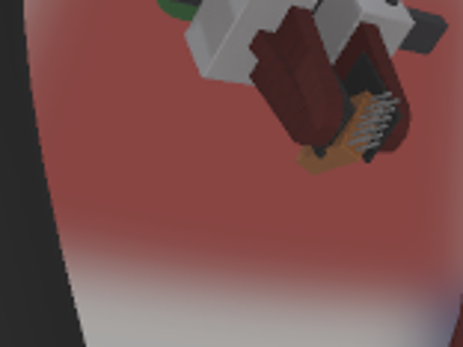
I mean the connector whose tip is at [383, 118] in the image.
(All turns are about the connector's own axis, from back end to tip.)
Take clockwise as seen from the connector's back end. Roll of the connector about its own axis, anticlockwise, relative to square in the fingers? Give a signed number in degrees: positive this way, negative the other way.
31
